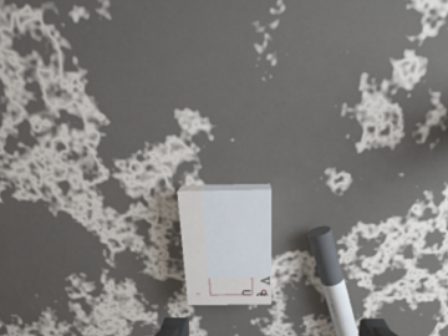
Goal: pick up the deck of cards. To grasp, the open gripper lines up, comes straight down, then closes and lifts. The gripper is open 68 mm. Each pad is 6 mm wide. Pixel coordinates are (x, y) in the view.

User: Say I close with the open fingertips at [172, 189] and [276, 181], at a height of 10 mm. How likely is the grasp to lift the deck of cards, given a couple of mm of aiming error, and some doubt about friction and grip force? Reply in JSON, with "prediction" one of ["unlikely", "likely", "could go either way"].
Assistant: {"prediction": "could go either way"}
